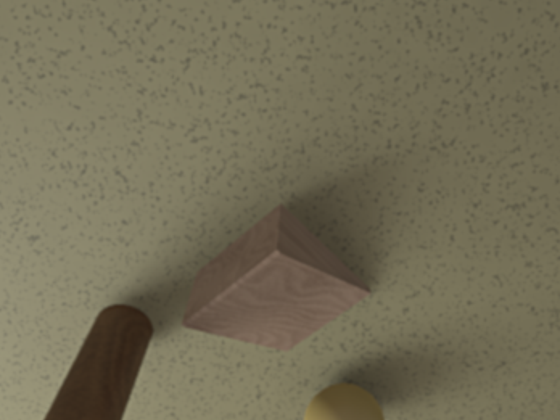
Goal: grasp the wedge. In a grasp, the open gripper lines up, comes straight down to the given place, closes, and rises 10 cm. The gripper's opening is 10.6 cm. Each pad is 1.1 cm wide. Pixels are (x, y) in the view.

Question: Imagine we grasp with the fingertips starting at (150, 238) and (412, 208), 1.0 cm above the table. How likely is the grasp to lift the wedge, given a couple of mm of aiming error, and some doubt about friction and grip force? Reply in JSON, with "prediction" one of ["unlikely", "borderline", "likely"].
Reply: {"prediction": "unlikely"}
